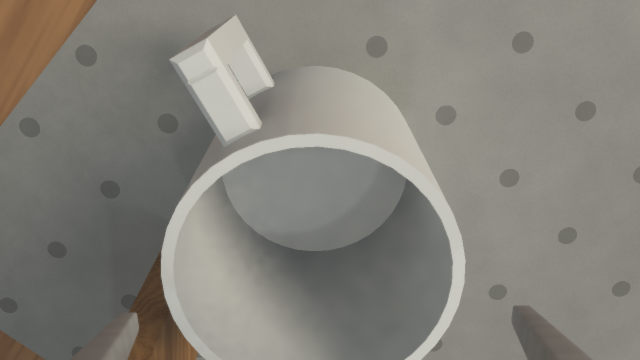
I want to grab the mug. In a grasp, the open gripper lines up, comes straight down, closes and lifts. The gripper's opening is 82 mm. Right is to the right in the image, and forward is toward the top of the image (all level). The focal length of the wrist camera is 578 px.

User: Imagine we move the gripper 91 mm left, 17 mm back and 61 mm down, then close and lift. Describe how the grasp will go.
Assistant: A finger hits the mug on the way in.

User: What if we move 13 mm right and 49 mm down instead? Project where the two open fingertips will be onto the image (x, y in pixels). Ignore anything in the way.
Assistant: [228, 222] and [503, 217]
